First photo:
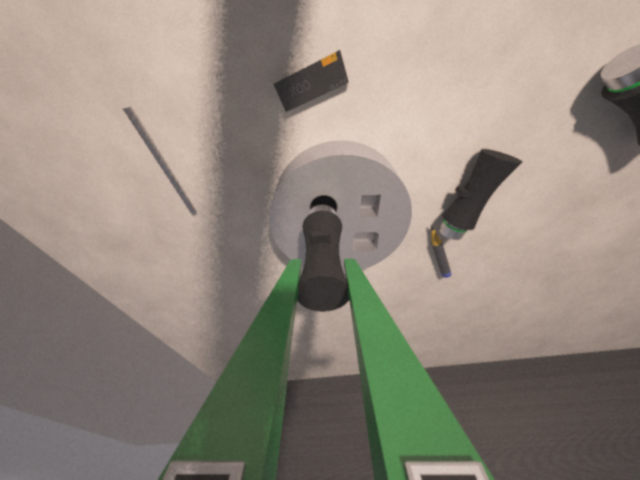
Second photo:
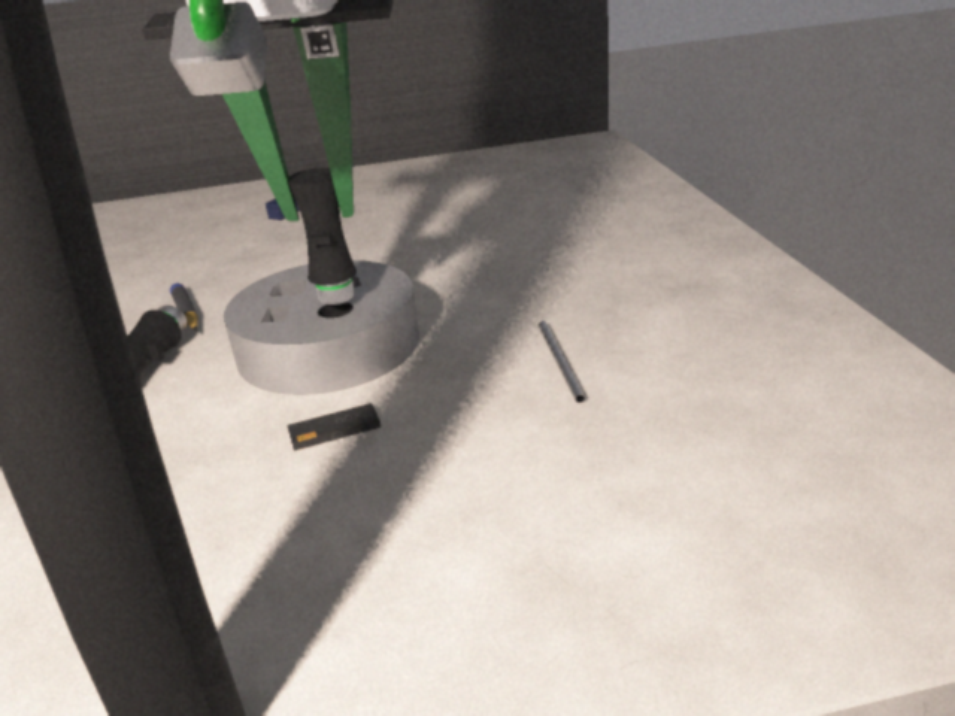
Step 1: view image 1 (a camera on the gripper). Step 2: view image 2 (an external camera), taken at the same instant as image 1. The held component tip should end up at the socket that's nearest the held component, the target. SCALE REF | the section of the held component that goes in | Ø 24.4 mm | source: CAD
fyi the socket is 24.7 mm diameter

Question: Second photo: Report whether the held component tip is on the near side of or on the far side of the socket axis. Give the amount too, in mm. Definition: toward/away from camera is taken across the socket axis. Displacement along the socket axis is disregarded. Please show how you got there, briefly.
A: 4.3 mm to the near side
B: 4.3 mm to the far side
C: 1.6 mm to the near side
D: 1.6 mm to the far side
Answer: The second photo: tip at [336, 296], socket at [335, 309]
The first photo: tip at [322, 216], socket at [323, 207]
Let g be the gap along the axis, d the offset away from the second photo's camera, and s the offset to the right in the second photo
s ≈ 2.5 mm
In the second photo it looks 8.6 mm out along the axis: 0.9 g + 0.43 d = 8.6
In the first photo it looks 7.9 mm out along the axis: 0.51 g + 0.83 d + 0.2 s = 7.9
Solving: g = 7.5 mm, d = 4.3 mm
Answer: B

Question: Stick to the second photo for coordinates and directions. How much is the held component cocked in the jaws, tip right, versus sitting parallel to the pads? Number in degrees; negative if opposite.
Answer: 0

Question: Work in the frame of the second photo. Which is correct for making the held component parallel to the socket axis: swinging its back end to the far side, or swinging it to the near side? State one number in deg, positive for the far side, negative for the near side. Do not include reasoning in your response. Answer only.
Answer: 0

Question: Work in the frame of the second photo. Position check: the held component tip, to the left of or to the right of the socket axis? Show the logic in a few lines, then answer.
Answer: Tip at [336, 296], socket at [335, 309]
Gap along the axis ≈ 7.5 mm
Pushed straight in, it lands at [338, 306]
Its miss has a component of 3.7 px right
Scale that way ≈ 1.5 px/mm
Offset = 3.7 / 1.5 = 2.5 mm
Answer: Right
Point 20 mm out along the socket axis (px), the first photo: [323, 220]
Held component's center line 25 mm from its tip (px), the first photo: [322, 234]
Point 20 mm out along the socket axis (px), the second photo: [330, 282]
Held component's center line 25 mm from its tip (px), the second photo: [330, 262]
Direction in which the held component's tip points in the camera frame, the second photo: [0.09, 0.86, 0.50]
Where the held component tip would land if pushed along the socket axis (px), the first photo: [322, 212]
